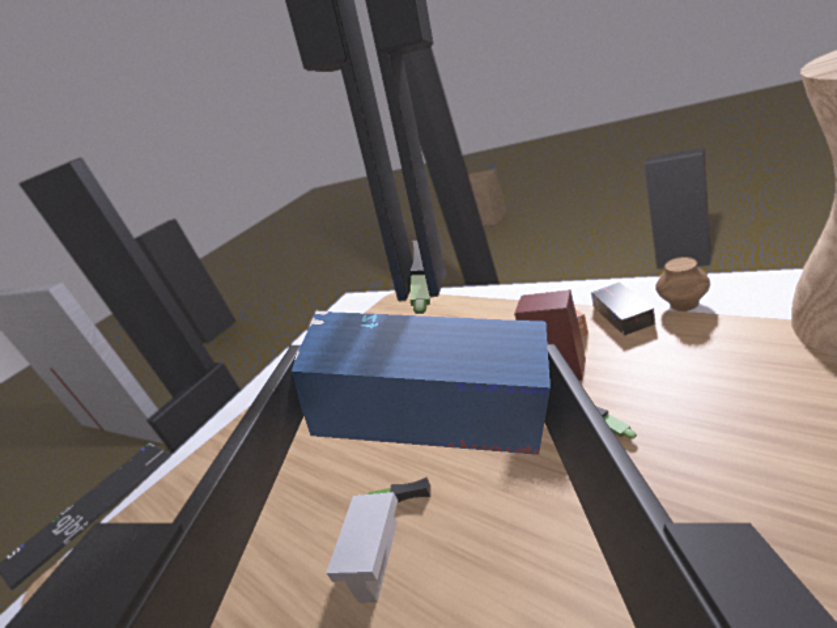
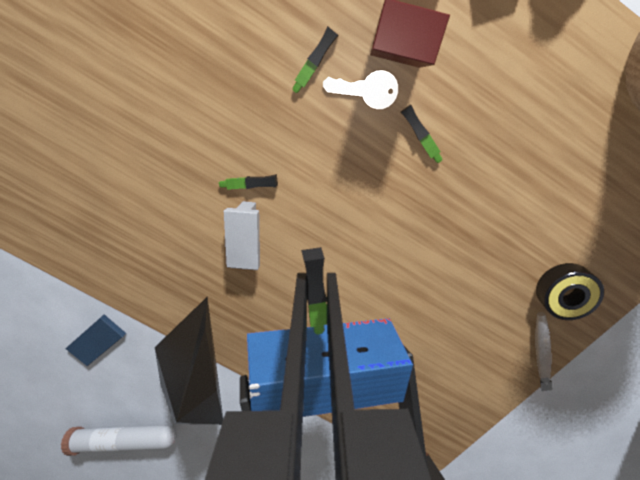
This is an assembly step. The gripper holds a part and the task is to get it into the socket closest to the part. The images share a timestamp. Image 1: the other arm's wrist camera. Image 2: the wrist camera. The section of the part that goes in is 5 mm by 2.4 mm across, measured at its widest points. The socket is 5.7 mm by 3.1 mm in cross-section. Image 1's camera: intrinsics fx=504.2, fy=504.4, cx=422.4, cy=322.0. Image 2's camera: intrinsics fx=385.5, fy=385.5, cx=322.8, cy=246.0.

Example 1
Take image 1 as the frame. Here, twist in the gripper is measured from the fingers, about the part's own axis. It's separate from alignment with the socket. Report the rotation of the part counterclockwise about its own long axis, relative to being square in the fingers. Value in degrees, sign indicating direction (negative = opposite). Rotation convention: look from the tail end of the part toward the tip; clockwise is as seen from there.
9
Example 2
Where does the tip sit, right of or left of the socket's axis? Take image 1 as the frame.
left
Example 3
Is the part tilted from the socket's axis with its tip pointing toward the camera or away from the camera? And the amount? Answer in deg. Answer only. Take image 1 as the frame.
2 degrees toward
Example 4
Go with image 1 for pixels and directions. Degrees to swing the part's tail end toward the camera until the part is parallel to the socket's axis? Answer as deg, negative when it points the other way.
2
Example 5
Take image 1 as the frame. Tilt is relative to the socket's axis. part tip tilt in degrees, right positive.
6
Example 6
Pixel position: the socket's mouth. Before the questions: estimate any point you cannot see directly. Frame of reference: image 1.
(427, 341)
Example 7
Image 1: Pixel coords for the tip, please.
(419, 312)
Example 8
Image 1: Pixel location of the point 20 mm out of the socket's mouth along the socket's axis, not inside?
(434, 304)
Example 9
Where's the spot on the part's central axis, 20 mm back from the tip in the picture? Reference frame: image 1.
(421, 279)
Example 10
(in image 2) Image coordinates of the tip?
(319, 332)
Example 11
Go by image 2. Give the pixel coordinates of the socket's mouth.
(327, 354)
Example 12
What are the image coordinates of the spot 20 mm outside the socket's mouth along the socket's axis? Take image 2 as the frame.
(330, 322)
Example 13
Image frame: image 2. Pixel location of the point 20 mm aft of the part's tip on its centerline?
(316, 298)
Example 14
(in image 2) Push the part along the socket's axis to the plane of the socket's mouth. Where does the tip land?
(317, 355)
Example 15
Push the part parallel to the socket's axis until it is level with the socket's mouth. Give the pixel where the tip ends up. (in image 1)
(413, 340)
